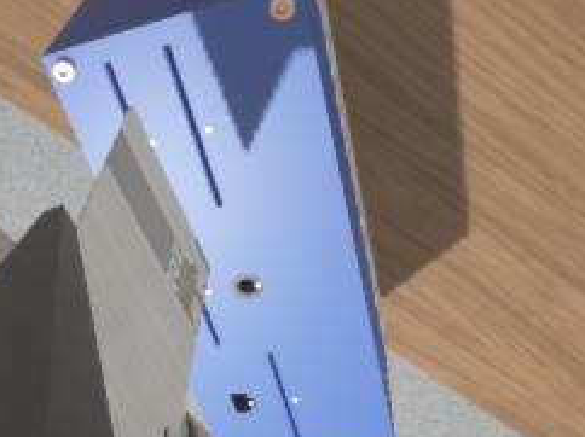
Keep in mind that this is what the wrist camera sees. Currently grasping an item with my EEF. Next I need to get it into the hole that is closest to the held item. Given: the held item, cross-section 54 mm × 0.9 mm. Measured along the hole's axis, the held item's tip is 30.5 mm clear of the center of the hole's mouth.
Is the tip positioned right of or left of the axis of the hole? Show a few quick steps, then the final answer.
Tip at (173, 193), hole at (195, 132)
Gap along the axis ≈ 30.5 mm
Pushed straight in, it lands at (189, 136)
Its miss has a component of 4.7 px left
Scale that way ≈ 3.34 px/mm
Offset = 4.7 / 3.34 = 1.4 mm
Final answer: Left

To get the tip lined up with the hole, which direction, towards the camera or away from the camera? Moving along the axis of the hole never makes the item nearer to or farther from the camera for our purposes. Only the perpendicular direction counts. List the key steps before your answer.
Tip at (173, 193), hole at (195, 132)
Gap along the axis ≈ 30.5 mm
Pushed straight in, it lands at (189, 136)
Its miss has a component of 5.7 px away from the camera
Scale that way ≈ 2.96 px/mm
Offset = 5.7 / 2.96 = 1.9 mm
Final answer: Towards

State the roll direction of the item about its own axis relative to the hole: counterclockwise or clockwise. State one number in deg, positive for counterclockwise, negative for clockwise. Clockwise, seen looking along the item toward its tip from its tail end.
4

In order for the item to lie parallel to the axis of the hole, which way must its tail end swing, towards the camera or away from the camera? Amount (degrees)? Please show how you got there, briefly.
If it were straight, the item would be seen about 35° from end-on
It's seen about 35° from end-on
Its tail end leans 35 - 35 = 0°
Final answer: 0°

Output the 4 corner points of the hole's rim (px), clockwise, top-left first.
(165, 50), (169, 49), (221, 202), (217, 203)

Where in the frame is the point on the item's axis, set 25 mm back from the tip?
(156, 251)

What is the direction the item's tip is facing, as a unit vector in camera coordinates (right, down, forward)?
[0.21, -0.64, 0.74]

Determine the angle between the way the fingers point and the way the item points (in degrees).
14

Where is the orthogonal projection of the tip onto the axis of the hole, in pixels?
(180, 188)

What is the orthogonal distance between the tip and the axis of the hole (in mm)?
2.4
